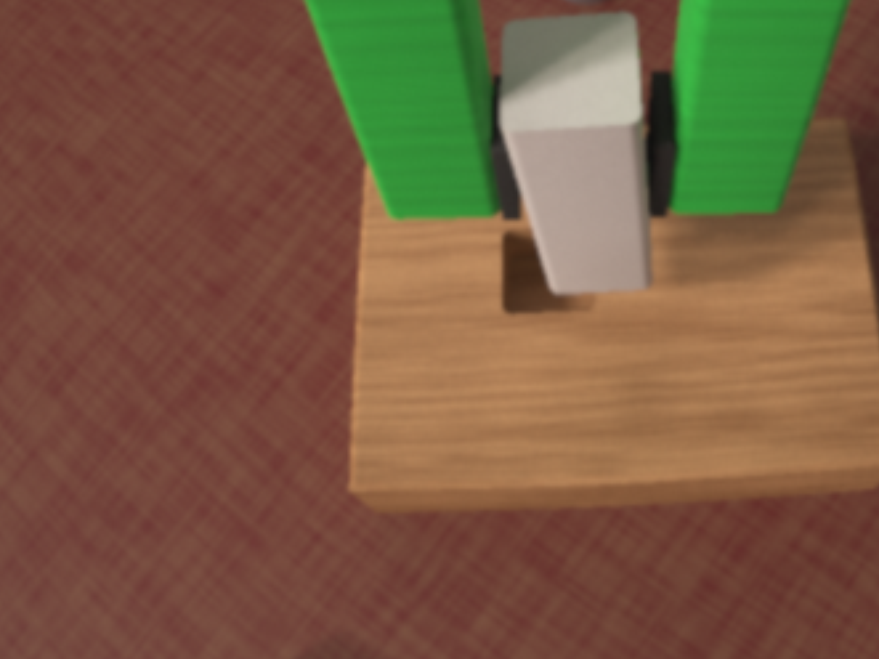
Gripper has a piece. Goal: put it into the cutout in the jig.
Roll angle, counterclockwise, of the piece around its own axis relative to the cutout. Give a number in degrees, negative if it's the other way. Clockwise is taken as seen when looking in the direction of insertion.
-1
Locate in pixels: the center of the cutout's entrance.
(547, 269)
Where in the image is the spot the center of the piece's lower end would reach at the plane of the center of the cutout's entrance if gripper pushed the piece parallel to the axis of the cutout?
(602, 288)
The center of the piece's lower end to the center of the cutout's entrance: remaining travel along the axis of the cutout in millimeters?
15.2 mm
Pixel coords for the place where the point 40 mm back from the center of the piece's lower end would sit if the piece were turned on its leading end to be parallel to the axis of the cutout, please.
(591, 74)
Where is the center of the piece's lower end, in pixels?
(600, 245)
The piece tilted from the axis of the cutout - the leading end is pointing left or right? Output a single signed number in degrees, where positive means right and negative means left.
3
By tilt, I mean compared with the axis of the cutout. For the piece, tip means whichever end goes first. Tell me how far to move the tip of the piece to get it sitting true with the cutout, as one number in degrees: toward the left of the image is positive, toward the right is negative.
3°
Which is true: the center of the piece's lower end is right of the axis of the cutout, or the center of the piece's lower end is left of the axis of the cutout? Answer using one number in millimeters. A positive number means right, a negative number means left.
7.9
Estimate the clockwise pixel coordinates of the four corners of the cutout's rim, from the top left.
(501, 230), (592, 225), (596, 310), (502, 314)
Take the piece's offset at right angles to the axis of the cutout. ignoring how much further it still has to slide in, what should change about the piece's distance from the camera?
make it farther
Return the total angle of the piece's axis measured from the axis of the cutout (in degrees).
3°
